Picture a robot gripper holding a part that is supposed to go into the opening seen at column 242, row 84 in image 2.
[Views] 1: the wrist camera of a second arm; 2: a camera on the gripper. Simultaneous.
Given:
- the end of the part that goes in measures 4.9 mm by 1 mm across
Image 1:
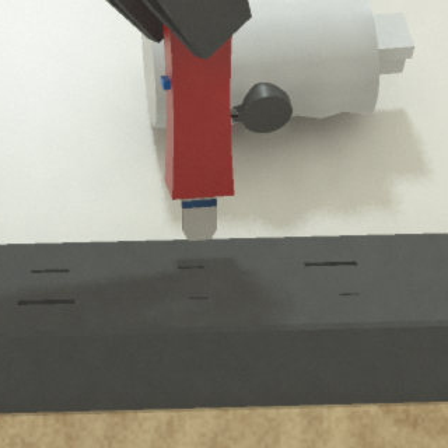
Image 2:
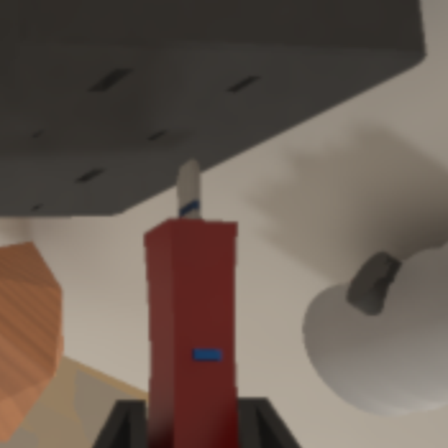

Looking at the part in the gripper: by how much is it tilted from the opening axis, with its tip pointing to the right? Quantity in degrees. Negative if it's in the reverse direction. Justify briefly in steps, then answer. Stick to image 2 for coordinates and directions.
Tip at (188, 163)
30 mm back along its center line: (192, 421)
If it were straight, that would be at (213, 420)
The difference has a component of 20.4 px to the left
At about 8.91 px/mm, that's 20.4 / 8.91 = 2.3 mm
Its tail end leans asin(2.3 / 30) = 4° that way, so its tip points to the right
So: 4
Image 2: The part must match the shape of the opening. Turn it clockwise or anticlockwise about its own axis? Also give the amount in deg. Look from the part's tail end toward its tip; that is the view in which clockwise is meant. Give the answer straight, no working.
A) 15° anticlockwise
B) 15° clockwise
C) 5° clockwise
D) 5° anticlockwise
C
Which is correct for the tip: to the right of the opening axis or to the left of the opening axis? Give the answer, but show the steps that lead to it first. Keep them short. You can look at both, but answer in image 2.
Tip at (188, 163), opening at (242, 84)
Gap along the axis ≈ 2.9 mm
Pushed straight in, it lands at (186, 139)
Its miss has a component of 61.3 px to the left
Scale that way ≈ 9.33 px/mm
Offset = 61.3 / 9.33 = 6.6 mm
So: left
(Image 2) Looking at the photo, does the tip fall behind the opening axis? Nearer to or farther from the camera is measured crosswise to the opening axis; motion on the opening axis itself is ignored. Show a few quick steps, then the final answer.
Image 2: tip at (188, 163), opening at (242, 84)
Image 1: tip at (199, 239), opening at (50, 271)
Let g be the gap along the axis, d the offset away from image 2's camera, and s the offset to the right in image 2
s ≈ -6.6 mm
In image 2 it looks 8.3 mm out along the axis: 0.96 g + 0.26 d + 0.01 s = 8.3
In image 1 it looks 21.8 mm across the axis (right is positive): 0.9 d - 0.45 s = 21.8
Solving: g = 3.0 mm, d = 20.9 mm
So: yes
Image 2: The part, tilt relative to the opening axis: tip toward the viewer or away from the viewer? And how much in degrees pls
away, 4°
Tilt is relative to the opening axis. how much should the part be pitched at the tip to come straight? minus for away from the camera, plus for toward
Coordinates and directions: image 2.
+4°
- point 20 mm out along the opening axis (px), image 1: (44, 129)
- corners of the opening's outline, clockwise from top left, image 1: (31, 270), (69, 269), (68, 271), (31, 272)
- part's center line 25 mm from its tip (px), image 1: (197, 66)
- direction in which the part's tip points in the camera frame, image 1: [0.04, 0.89, 0.46]
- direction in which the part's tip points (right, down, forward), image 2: [0.00, -0.99, 0.17]
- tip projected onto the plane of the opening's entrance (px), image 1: (199, 258)
